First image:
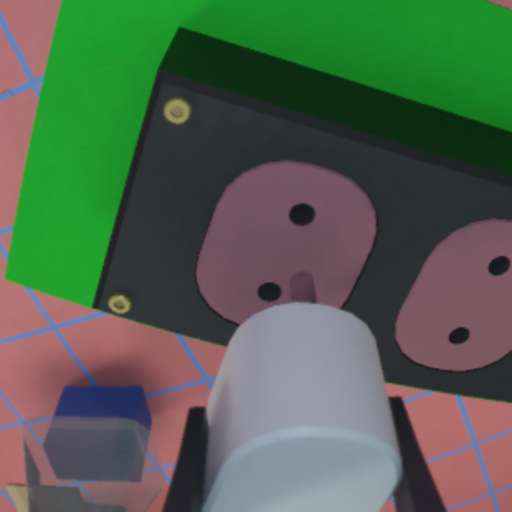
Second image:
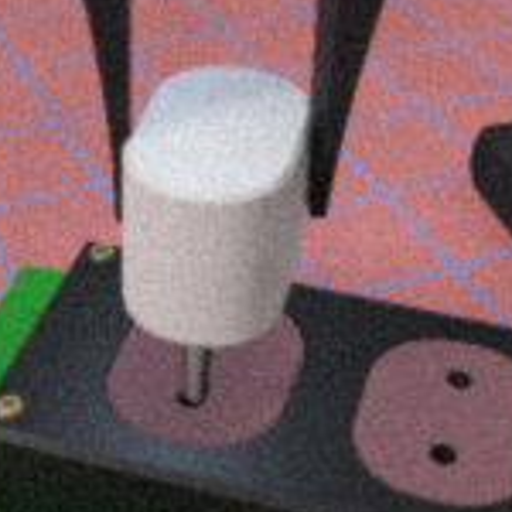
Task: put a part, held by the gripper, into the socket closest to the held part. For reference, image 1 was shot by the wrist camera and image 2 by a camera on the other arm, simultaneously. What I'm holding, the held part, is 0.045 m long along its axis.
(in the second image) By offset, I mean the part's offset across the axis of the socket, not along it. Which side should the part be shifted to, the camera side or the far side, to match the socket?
The far side, 8.5 mm.
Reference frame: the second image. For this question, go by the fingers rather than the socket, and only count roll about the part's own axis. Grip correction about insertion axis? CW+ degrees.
-19.1°
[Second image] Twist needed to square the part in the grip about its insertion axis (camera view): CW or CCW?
CCW
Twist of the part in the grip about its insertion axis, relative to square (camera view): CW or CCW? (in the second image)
CW
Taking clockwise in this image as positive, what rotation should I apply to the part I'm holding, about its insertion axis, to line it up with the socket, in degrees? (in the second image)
+2.2°
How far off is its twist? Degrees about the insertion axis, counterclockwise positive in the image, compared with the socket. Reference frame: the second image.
+2.2
